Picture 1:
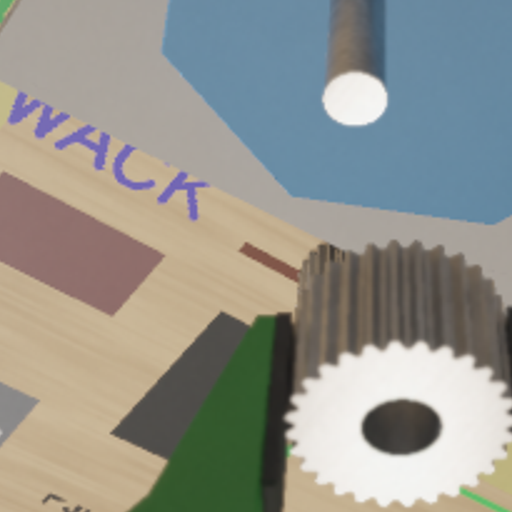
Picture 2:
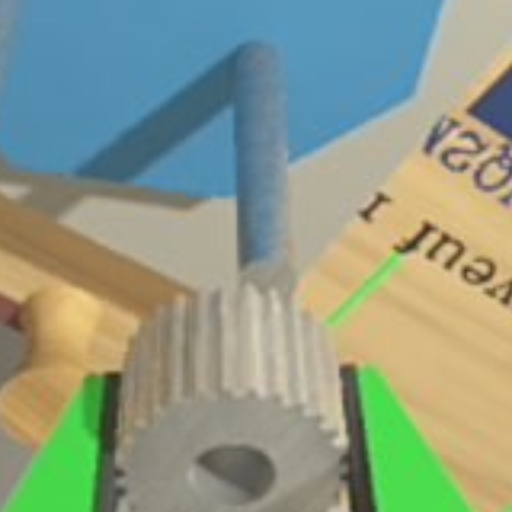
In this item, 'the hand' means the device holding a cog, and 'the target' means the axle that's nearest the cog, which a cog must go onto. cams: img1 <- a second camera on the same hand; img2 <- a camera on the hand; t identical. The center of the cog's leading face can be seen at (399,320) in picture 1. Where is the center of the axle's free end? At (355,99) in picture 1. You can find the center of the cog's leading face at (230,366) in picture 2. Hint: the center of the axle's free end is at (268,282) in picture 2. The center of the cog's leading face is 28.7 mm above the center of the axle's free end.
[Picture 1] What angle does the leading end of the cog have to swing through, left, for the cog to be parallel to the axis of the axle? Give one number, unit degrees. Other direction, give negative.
0
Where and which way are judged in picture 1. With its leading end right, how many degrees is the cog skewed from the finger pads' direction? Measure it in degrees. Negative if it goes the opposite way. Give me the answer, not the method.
0
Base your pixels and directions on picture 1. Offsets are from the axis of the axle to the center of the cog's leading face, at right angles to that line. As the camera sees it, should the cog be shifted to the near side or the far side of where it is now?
the near side
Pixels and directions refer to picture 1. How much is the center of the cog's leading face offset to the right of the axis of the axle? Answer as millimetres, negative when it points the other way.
+6
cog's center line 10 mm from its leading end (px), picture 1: (400,385)
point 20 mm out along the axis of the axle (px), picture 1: (352,195)
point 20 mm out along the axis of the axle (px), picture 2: (274,387)
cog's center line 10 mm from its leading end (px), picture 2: (231,432)
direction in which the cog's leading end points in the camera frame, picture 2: [-0.04, -0.47, 0.88]
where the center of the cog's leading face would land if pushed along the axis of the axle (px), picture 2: (227,214)
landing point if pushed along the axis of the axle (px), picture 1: (396,169)
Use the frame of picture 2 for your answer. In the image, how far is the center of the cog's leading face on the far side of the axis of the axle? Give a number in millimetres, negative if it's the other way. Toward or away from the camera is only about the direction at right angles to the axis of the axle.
-12
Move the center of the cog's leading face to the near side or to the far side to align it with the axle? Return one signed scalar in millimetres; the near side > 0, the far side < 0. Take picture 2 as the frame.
-12
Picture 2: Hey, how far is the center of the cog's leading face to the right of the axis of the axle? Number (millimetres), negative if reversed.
-5
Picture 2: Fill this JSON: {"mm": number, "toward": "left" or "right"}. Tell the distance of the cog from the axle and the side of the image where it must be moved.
{"mm": 5, "toward": "right"}
